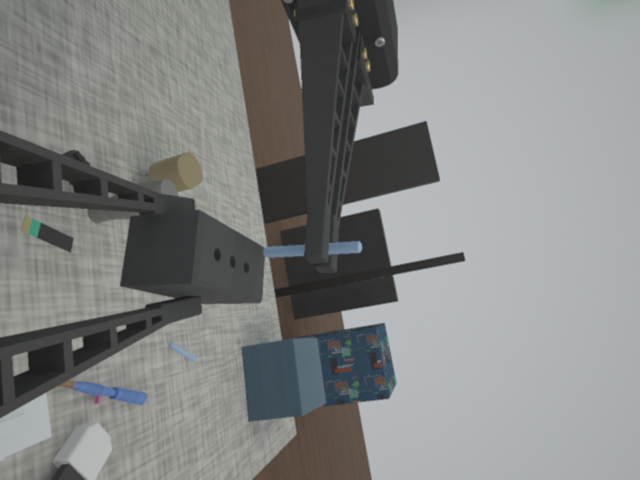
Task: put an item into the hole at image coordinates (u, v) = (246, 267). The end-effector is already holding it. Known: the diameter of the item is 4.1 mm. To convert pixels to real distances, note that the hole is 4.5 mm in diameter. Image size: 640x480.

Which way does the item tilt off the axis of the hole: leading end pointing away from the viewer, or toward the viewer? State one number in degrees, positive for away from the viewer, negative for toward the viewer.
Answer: 0
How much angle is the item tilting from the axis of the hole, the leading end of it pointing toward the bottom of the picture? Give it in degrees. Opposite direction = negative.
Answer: 0
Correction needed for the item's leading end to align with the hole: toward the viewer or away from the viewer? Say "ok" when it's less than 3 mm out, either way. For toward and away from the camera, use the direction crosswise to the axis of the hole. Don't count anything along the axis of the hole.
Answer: ok
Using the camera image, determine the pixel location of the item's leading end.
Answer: (264, 252)
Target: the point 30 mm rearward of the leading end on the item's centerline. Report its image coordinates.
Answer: (339, 248)
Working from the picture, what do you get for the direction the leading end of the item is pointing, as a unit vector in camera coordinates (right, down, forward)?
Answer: [-0.95, 0.06, 0.30]
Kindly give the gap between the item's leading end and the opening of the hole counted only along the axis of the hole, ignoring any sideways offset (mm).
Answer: 7 mm
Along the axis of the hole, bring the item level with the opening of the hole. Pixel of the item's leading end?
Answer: (248, 253)
